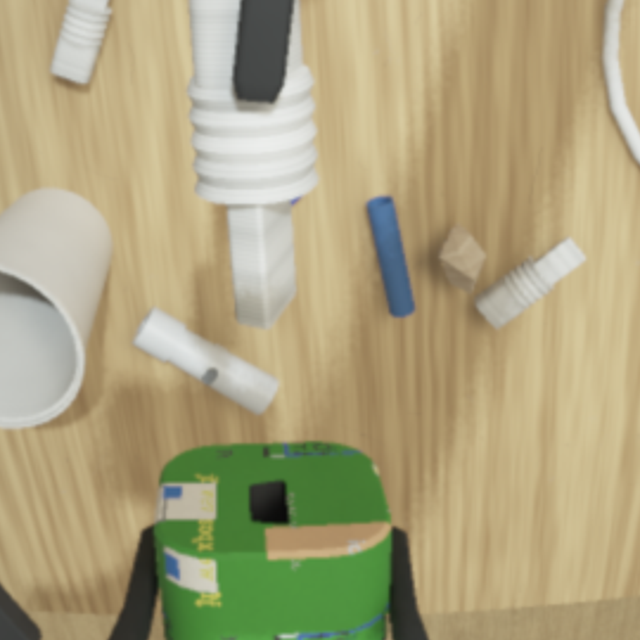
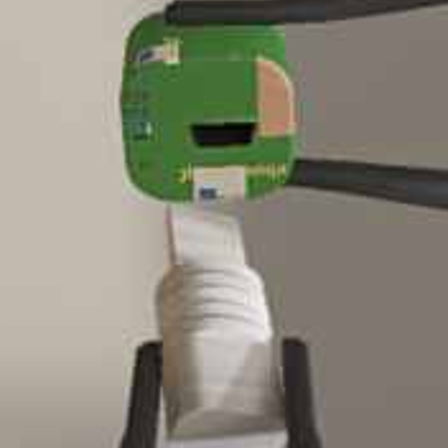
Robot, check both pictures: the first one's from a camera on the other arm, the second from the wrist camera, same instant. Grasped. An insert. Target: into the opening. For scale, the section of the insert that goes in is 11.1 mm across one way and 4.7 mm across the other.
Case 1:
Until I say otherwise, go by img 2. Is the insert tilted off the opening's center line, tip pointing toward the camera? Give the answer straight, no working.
Yes
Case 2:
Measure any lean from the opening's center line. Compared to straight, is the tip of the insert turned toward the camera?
Yes
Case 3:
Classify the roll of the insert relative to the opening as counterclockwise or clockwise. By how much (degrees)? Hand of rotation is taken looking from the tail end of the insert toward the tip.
Clockwise, 21°
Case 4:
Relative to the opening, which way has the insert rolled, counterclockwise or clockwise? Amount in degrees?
Clockwise, 21°
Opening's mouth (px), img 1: [268, 502]
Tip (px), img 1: [265, 309]
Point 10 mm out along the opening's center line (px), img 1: [266, 432]
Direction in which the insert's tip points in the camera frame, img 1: [0.05, 0.96, 0.26]
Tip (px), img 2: [198, 222]
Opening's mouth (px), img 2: [222, 135]
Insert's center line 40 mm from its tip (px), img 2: [227, 428]
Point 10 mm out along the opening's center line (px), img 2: [224, 168]
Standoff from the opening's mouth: 24.5 mm
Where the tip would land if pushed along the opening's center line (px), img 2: [197, 134]
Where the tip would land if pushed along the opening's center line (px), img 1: [269, 485]
